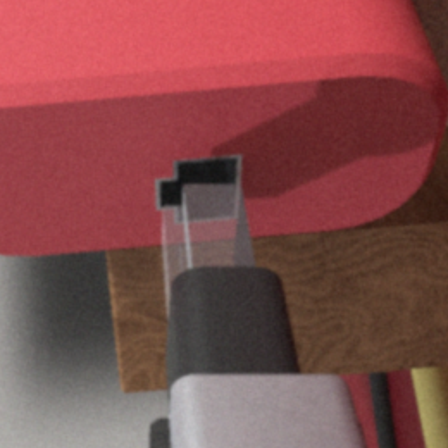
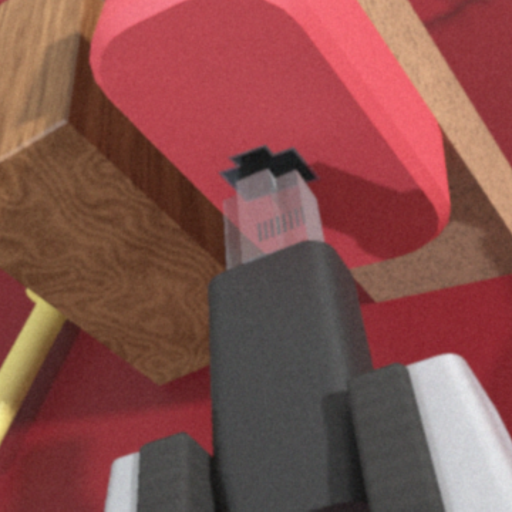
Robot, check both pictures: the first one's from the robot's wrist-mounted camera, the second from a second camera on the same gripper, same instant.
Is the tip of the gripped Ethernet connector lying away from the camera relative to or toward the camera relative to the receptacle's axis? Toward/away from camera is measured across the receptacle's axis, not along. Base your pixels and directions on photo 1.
Toward

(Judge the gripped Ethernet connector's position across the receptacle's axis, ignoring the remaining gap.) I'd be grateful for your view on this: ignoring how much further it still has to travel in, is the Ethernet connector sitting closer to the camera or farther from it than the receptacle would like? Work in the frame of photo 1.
closer

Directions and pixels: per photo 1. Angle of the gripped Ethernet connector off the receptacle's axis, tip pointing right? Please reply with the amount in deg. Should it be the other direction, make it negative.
1.2

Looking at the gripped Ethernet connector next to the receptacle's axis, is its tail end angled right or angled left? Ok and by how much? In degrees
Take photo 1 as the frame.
1.2° left

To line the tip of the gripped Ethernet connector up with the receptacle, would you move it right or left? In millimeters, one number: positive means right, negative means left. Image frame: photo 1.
0.3

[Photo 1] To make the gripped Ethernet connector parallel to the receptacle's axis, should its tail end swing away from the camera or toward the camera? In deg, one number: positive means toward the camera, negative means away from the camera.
-11.7

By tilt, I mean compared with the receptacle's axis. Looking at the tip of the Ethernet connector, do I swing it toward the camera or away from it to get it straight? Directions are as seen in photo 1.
Toward

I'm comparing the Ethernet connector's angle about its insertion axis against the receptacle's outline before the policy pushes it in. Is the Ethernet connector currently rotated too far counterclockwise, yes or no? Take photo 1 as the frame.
No.

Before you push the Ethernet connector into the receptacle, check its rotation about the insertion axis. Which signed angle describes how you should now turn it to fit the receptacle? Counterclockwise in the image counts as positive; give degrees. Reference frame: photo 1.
+4.3°

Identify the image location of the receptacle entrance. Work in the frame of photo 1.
(206, 190)

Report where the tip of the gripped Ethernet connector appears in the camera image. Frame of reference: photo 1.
(208, 219)

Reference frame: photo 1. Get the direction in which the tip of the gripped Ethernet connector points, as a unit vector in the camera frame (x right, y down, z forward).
[0.00, -0.59, 0.81]

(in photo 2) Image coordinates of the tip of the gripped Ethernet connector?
(269, 198)

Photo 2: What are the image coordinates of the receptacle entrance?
(268, 175)

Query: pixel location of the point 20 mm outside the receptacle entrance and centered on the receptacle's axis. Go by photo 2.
(259, 294)

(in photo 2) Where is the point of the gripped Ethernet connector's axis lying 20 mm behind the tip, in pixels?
(283, 313)

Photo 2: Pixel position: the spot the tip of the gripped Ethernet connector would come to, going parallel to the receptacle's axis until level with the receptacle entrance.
(271, 173)

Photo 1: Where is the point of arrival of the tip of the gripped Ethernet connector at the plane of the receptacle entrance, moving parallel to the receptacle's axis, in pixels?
(203, 187)

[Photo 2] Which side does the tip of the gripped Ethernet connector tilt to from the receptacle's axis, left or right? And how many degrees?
8.1° left

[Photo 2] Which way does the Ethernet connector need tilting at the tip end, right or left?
Right

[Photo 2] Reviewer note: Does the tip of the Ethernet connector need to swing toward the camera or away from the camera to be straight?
The tip needs to swing 8.5° toward the camera.

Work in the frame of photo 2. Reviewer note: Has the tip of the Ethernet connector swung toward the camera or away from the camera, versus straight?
The tip has swung 8.5° away from the camera.

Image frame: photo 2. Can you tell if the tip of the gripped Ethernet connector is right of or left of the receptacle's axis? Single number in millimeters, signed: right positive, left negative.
0.4
